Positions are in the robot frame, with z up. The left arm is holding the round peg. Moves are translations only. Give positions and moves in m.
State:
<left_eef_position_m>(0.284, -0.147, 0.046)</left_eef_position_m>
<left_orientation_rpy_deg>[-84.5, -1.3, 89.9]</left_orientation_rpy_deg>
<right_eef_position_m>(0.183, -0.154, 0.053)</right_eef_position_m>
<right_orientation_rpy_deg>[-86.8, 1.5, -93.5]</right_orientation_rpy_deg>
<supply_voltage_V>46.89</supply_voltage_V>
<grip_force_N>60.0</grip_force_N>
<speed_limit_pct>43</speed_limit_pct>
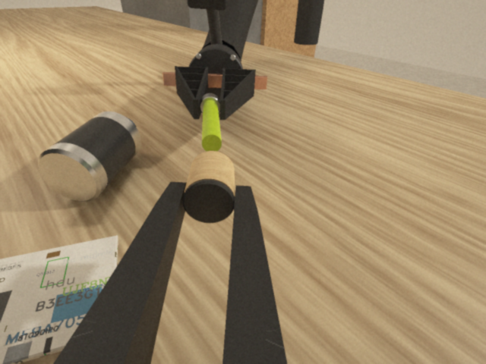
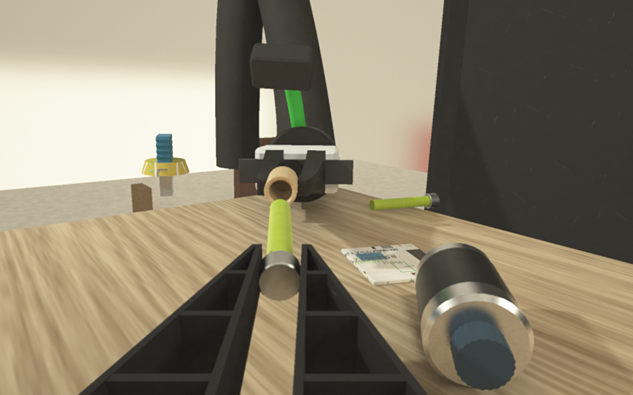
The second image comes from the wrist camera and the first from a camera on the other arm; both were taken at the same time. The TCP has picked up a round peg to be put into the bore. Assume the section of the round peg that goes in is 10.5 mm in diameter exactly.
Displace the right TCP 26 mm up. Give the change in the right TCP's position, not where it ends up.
(0.000, 0.000, 0.026)
